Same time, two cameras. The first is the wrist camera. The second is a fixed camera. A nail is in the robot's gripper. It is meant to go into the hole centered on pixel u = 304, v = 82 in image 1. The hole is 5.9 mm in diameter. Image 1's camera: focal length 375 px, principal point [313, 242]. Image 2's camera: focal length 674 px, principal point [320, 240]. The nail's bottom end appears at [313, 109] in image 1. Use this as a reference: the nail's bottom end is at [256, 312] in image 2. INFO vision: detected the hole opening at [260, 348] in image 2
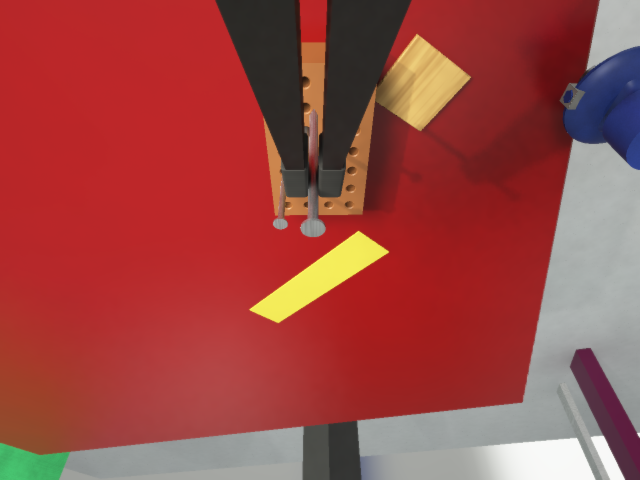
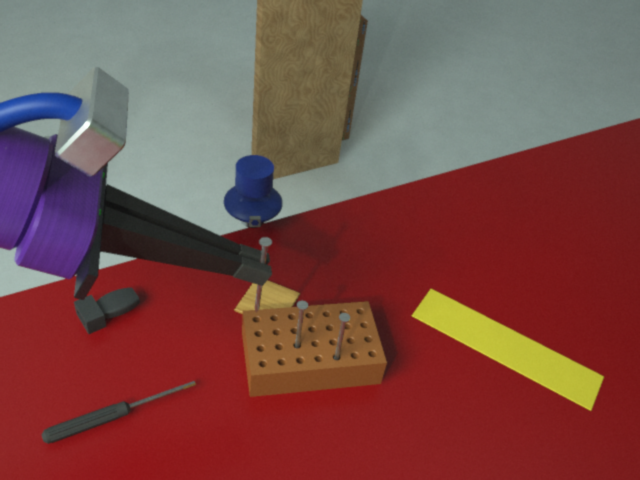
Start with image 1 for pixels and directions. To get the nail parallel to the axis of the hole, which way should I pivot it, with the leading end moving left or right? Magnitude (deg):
0°
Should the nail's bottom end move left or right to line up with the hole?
left
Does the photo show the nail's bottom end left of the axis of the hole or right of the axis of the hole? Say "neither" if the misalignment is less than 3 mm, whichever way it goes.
right
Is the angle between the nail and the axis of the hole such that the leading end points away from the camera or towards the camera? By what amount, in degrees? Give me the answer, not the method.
towards, 3°
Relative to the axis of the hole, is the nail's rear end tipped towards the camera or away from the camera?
away
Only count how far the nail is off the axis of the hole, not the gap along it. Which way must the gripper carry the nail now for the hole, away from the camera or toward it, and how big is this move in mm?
Away from the camera, 4.5 mm.
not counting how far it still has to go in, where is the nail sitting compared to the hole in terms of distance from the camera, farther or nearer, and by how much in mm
nearer, 4.5 mm
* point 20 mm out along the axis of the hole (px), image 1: [303, 100]
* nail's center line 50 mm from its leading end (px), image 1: [313, 180]
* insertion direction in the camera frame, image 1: [0.00, -0.73, 0.68]
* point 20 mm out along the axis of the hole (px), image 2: [261, 332]
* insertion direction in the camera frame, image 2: [-0.10, 0.71, 0.69]
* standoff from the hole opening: 37.9 mm
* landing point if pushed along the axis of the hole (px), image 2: [254, 343]
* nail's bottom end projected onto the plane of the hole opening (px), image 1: [313, 74]
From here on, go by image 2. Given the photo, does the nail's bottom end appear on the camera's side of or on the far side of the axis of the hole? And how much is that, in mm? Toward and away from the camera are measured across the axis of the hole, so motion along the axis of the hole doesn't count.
far side, 4.3 mm
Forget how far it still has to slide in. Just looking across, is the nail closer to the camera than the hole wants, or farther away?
farther away
